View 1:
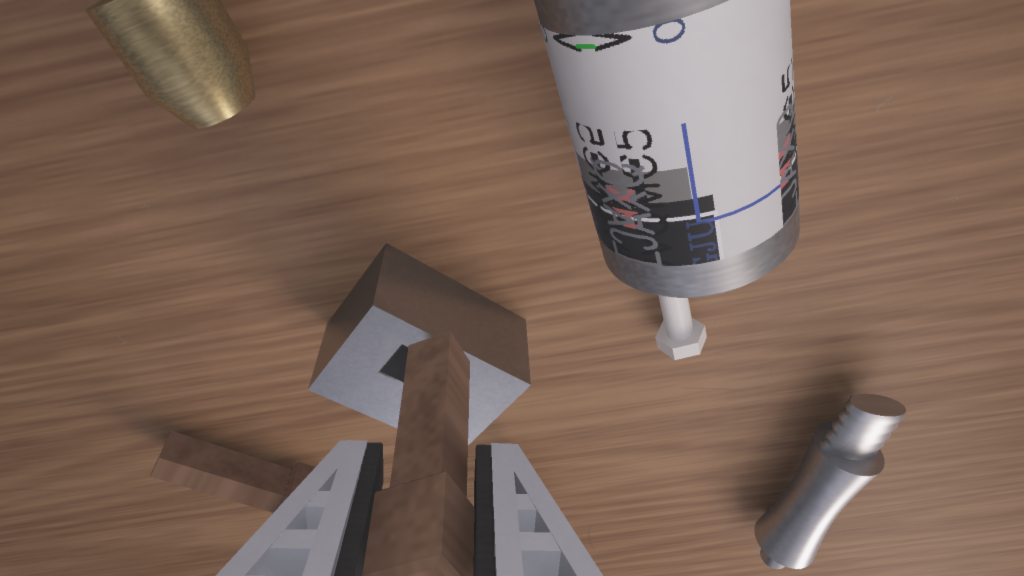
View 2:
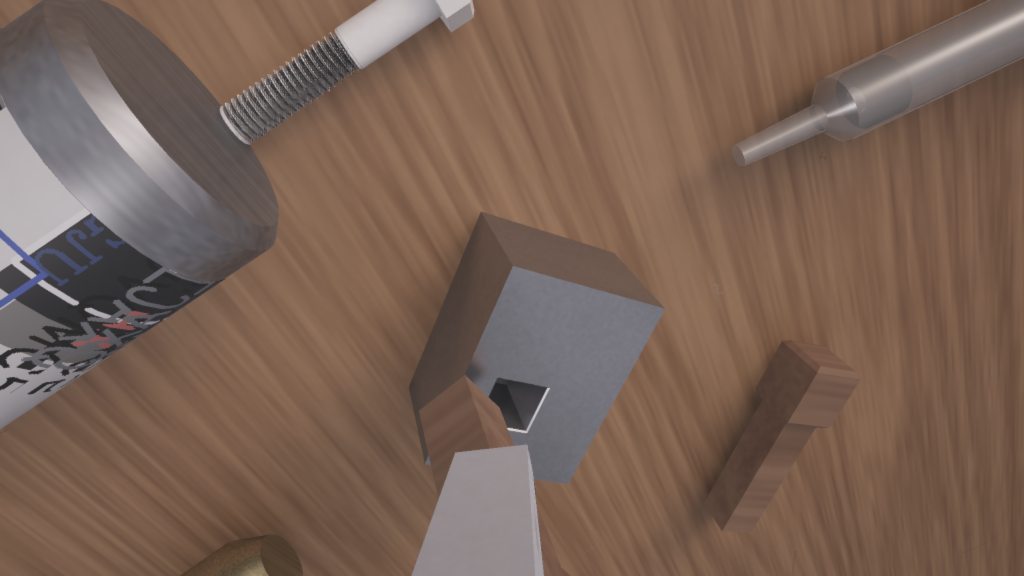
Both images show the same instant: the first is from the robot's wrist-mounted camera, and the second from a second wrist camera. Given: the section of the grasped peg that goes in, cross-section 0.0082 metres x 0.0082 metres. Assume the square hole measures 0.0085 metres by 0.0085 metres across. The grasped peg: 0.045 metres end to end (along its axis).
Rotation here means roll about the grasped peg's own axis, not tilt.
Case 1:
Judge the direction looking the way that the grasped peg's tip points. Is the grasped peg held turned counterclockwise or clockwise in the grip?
counterclockwise
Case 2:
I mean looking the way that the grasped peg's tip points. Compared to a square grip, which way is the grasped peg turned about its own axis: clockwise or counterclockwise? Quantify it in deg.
27° counterclockwise
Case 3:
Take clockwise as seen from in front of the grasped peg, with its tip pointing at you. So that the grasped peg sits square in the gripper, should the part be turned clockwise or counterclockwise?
counterclockwise
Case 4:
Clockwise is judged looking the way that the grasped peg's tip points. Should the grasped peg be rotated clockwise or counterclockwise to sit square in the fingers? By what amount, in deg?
27° clockwise
